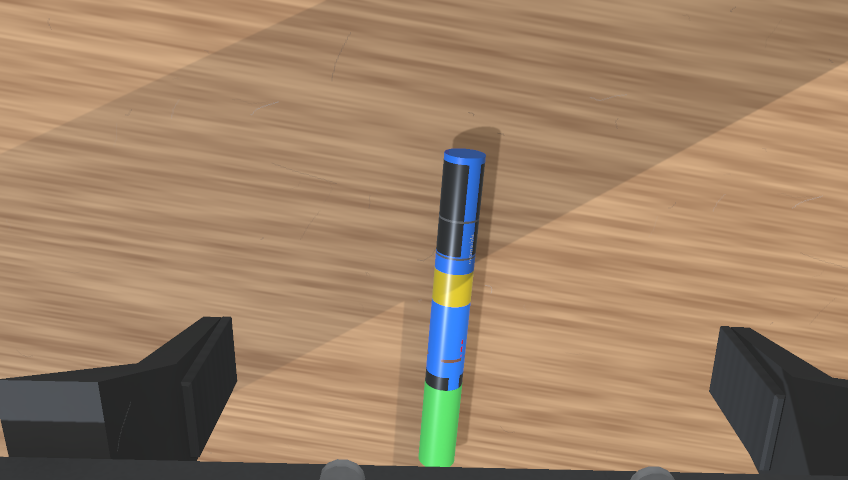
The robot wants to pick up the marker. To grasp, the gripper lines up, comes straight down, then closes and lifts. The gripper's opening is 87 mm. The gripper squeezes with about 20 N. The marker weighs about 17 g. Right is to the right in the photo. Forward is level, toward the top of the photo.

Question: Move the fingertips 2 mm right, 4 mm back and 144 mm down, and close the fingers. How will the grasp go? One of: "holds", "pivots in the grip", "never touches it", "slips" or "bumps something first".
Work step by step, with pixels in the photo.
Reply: Open fingertips: (344, 170) and (579, 174)
Their height above the table: 19 mm
Way in: clear.
Between the pads: nothing. They close 3 mm short of it.
Answer: never touches it

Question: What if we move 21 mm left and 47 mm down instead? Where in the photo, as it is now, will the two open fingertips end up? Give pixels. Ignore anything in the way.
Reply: (202, 253) and (558, 260)

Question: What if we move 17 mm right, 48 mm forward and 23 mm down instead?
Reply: (332, 64) and (797, 70)
